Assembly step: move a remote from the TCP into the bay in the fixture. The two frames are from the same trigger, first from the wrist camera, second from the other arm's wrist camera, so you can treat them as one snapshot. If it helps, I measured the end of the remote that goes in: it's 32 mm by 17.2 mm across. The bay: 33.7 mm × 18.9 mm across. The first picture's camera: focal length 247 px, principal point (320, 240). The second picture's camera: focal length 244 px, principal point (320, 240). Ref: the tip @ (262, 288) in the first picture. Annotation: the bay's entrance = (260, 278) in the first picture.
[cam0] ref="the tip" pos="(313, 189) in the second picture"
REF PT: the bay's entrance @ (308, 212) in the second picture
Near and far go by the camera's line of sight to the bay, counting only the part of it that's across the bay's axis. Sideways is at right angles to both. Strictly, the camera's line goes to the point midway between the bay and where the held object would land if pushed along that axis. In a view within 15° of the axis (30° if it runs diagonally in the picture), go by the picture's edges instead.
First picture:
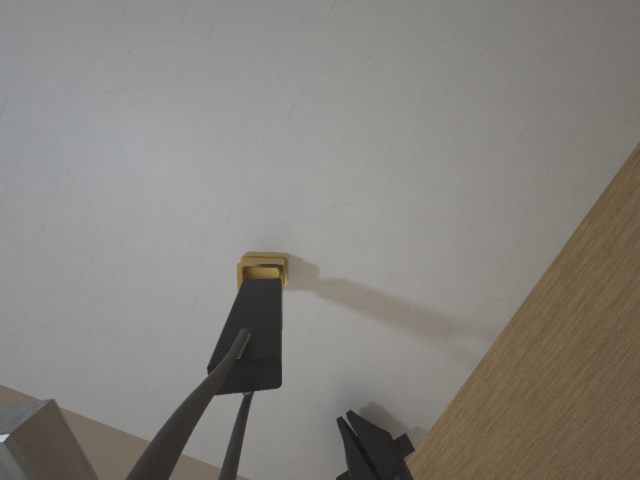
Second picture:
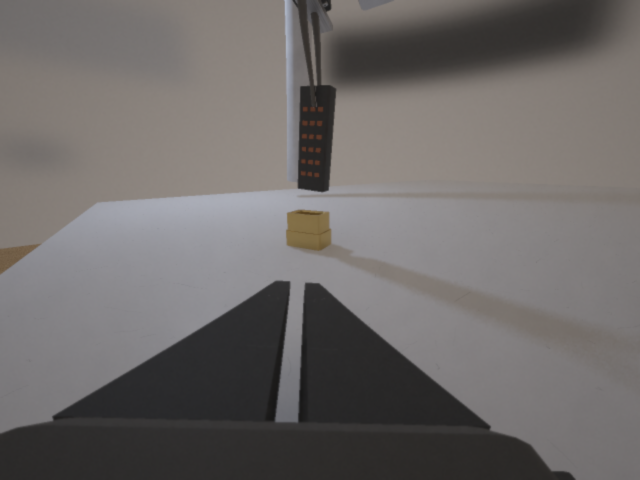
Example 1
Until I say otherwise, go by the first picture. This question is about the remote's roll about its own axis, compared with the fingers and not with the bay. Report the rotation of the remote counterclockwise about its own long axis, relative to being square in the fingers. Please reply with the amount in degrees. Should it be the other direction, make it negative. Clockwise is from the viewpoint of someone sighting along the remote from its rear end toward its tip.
-11
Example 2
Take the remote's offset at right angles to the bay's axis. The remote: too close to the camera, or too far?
Too close
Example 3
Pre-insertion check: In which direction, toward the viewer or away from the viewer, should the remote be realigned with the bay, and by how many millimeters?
Away from the viewer, 3 mm
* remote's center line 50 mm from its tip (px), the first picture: (256, 321)
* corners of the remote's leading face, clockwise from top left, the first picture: (242, 279), (282, 277), (282, 296), (243, 299)
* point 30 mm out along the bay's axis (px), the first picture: (253, 290)
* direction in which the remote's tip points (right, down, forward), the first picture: [-0.14, -0.22, 0.96]
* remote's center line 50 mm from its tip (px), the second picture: (315, 140)
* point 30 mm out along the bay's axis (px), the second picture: (307, 185)
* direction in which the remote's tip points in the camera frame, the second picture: [-0.06, 0.93, 0.37]
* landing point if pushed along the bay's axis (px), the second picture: (313, 212)
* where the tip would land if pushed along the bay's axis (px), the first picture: (267, 277)
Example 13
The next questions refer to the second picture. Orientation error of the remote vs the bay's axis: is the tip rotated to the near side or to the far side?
far side
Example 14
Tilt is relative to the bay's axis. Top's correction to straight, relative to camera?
5° away from the camera.
